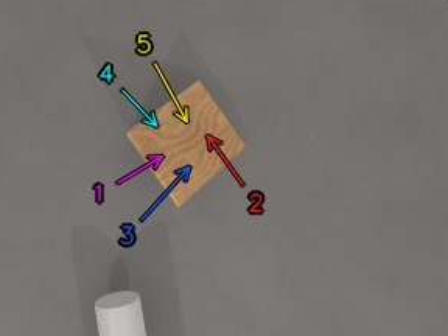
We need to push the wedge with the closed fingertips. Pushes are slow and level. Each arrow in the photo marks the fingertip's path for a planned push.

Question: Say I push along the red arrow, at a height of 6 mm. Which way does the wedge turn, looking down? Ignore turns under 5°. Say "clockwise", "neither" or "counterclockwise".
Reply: counterclockwise
